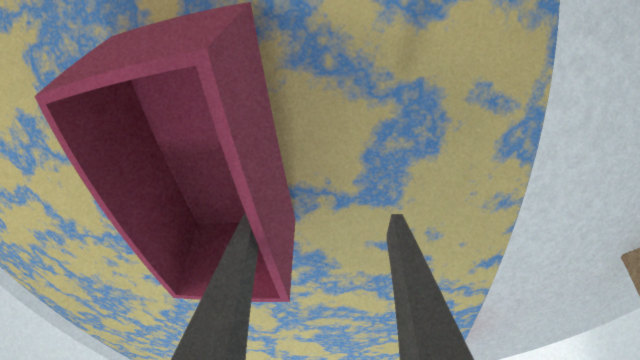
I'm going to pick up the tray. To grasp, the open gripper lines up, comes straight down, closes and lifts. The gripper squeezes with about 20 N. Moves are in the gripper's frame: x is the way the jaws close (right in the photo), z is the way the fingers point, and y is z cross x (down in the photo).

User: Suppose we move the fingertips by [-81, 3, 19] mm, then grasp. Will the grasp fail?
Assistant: No.
